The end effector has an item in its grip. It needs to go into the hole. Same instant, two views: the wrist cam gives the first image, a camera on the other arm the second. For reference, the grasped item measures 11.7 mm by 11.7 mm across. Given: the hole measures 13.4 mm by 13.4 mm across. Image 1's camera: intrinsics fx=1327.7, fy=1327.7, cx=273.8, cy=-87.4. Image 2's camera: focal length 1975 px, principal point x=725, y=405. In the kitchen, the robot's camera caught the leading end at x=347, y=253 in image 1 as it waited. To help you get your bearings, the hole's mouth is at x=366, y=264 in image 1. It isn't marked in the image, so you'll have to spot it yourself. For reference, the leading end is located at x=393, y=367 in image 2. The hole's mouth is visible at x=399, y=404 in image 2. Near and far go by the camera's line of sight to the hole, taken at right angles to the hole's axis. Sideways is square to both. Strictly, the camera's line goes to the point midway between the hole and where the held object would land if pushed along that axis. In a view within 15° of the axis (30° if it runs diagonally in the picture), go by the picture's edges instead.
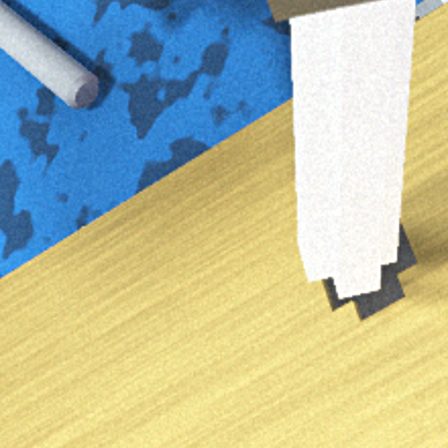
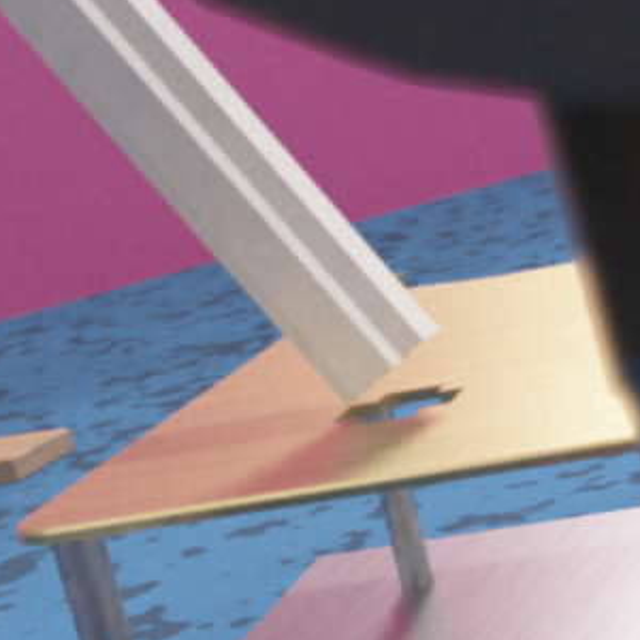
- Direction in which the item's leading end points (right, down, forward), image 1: [0.03, 0.68, 0.73]

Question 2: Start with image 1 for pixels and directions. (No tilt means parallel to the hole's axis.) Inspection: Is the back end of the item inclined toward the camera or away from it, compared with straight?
The back end is inclined 18° toward the camera.
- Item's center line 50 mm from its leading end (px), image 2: x=78, y=5
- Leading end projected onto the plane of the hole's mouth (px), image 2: x=402, y=404
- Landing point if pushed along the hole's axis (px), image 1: x=362, y=263
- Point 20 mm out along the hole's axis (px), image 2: x=355, y=224
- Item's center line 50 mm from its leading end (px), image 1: x=351, y=14

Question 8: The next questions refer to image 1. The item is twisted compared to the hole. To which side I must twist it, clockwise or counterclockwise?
Counterclockwise

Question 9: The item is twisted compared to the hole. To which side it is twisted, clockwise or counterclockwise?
Clockwise
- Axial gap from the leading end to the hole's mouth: 4.2 mm

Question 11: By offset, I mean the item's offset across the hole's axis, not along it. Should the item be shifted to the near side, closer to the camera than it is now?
Yes

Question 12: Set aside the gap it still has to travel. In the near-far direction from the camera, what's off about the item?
It's too far from the camera.
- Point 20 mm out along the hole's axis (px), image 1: x=291, y=213
